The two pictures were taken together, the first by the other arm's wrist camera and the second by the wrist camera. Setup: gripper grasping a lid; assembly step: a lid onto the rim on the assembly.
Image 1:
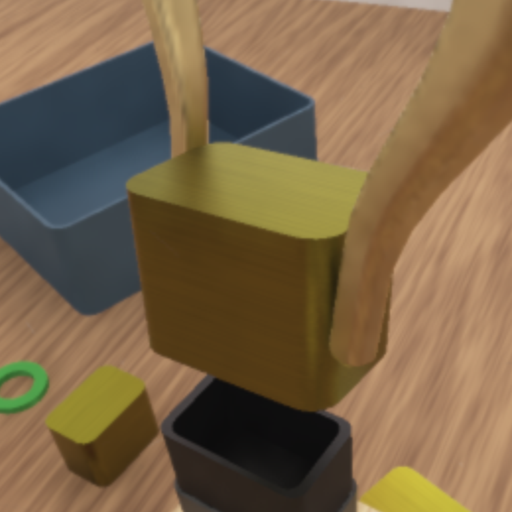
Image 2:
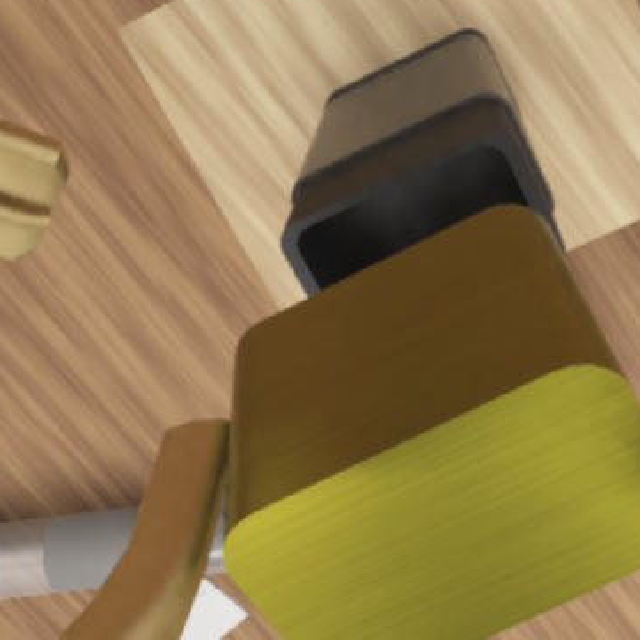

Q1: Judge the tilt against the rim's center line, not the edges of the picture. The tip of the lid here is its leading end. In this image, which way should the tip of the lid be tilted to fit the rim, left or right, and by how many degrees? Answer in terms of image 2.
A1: Right, 7.3 degrees
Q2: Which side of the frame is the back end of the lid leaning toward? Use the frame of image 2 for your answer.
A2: Right
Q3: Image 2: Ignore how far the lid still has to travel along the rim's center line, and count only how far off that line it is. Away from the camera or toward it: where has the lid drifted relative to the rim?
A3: Away from it
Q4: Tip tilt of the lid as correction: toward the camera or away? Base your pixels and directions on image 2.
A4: As correction, the tip should be tilted 8.5° away from the camera.
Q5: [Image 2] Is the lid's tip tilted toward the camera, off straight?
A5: Yes.
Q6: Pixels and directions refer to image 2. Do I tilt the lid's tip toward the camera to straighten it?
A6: No.
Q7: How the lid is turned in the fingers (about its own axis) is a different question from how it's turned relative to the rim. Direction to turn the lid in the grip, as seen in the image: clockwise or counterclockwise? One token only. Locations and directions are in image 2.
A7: clockwise
